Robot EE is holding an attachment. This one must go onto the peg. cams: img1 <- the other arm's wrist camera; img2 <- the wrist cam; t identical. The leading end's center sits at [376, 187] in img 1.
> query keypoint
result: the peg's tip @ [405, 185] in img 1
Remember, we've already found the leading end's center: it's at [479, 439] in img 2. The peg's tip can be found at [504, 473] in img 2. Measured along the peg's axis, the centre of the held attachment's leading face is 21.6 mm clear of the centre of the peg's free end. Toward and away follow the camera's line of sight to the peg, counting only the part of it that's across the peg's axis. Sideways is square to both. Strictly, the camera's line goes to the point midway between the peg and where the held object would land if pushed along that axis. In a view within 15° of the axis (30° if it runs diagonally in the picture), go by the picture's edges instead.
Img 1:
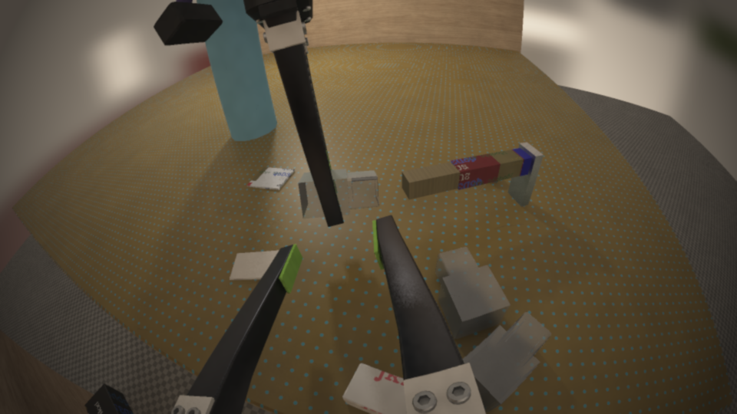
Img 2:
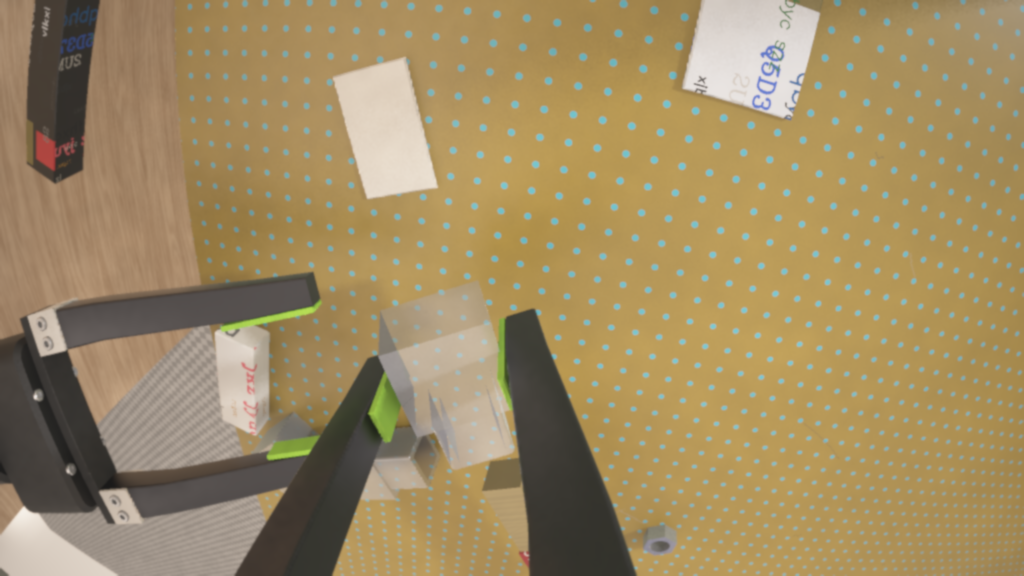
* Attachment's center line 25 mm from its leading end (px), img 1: [341, 191]
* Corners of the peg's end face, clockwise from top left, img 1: [401, 171], [409, 182], [409, 199], [402, 188]
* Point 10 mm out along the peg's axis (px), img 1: [392, 188]
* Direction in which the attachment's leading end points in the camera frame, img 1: [0.99, -0.09, 0.05]
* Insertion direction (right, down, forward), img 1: [0.97, -0.22, 0.13]
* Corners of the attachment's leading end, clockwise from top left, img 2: [445, 427], [503, 410], [515, 452], [452, 471]
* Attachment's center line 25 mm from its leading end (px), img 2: [457, 385]
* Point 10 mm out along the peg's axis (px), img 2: [494, 455]
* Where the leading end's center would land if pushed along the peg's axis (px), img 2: [502, 480]
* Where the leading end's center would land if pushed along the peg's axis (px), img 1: [405, 181]
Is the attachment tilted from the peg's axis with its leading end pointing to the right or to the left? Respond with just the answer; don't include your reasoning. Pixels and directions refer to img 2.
Left
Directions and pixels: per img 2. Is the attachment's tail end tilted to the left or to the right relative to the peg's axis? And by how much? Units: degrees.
5.5 degrees right
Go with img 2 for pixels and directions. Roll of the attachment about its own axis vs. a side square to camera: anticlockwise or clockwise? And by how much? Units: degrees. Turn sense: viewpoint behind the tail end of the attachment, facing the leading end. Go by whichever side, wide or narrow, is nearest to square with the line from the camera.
7.0 degrees clockwise
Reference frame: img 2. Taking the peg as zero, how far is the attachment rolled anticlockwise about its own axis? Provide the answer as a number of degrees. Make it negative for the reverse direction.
20.6
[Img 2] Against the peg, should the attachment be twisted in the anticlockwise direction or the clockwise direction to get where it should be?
clockwise
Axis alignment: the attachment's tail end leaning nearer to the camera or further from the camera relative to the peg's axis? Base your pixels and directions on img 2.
Nearer
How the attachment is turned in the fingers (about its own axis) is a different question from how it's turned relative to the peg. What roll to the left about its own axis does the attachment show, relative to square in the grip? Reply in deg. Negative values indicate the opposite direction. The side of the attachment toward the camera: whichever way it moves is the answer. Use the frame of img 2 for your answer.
-8.2
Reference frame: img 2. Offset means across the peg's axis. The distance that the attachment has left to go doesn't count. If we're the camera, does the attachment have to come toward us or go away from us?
away from us
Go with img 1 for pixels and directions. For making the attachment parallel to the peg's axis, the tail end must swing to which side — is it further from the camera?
No
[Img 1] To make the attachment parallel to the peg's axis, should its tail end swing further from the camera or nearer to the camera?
Nearer
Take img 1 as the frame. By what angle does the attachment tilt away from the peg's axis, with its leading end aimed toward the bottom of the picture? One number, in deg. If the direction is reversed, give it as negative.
7.3
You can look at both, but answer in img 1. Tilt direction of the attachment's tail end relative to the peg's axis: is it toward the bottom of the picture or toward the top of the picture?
Up
